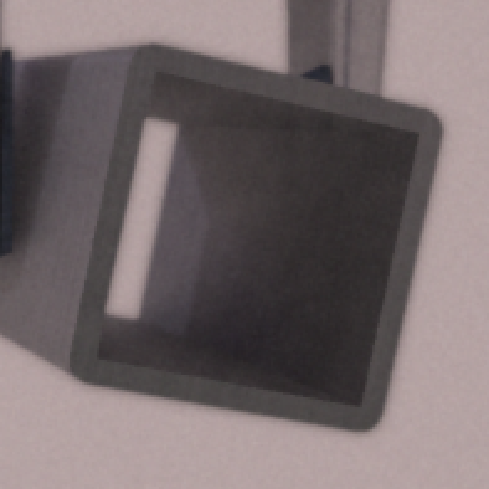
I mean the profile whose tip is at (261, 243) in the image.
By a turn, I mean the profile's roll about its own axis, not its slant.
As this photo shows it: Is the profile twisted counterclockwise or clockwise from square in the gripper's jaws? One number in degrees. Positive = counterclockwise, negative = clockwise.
-9.9
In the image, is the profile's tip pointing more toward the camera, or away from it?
toward
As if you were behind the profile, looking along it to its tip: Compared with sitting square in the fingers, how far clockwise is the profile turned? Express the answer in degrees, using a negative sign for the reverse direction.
-9.9
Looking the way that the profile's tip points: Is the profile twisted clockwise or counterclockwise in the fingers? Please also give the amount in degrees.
counterclockwise, 9.9 degrees
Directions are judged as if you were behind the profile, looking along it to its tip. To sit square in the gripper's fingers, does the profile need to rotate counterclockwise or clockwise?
clockwise
